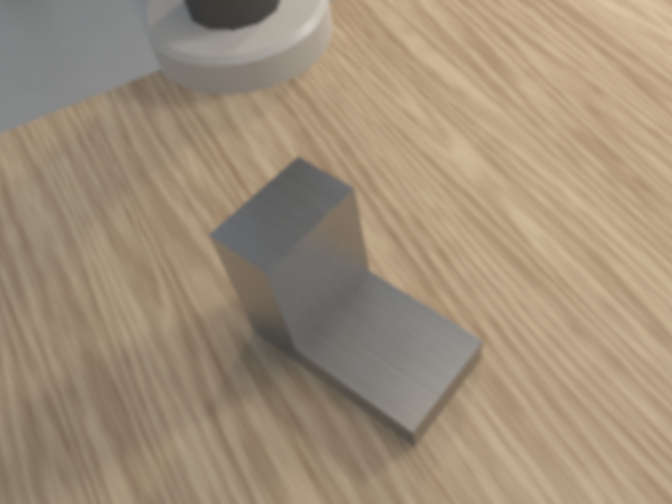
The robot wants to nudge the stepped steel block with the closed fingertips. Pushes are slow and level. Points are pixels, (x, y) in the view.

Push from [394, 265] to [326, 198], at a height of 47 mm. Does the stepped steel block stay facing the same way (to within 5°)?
No
